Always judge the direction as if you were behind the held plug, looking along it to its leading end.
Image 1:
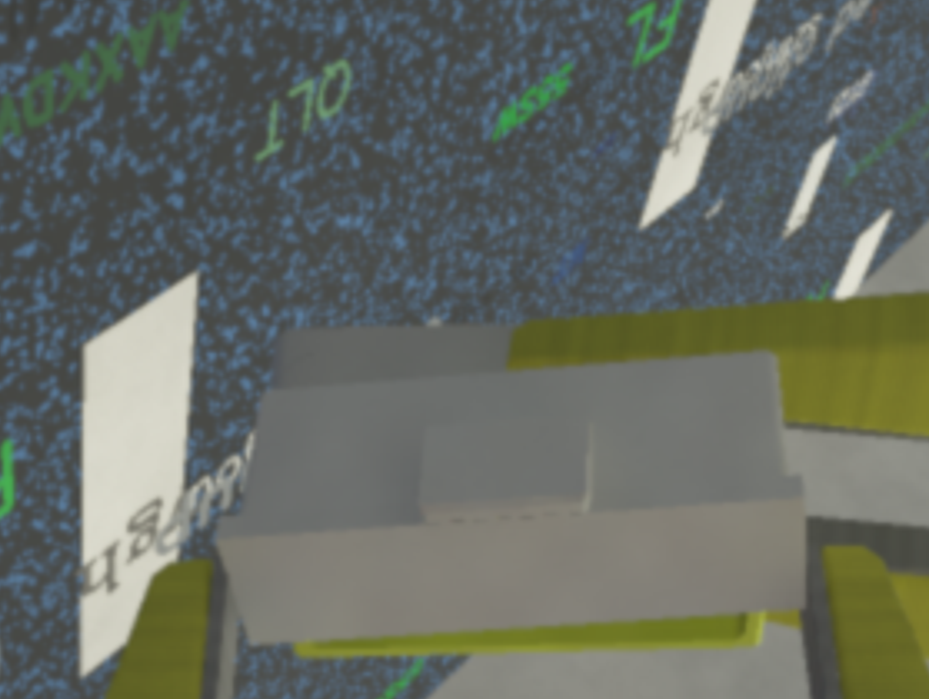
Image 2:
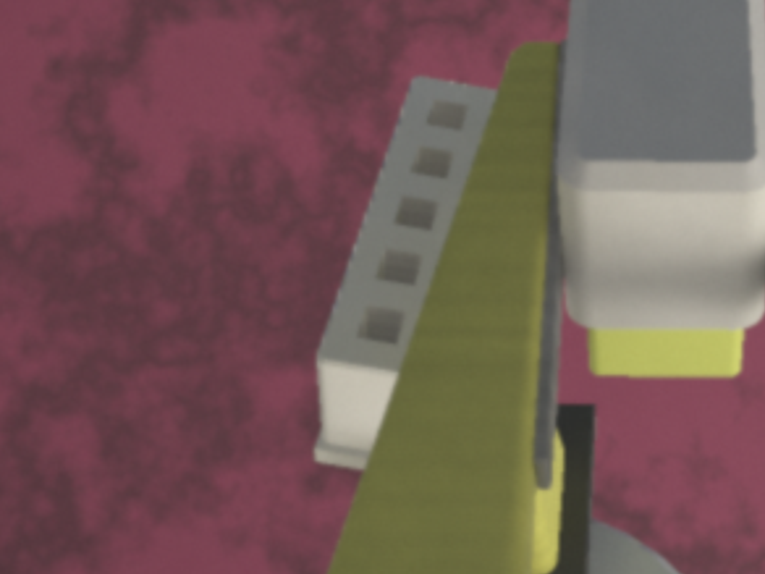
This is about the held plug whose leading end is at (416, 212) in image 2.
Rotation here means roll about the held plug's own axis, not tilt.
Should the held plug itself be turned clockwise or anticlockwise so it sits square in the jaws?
clockwise
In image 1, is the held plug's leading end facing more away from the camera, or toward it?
away
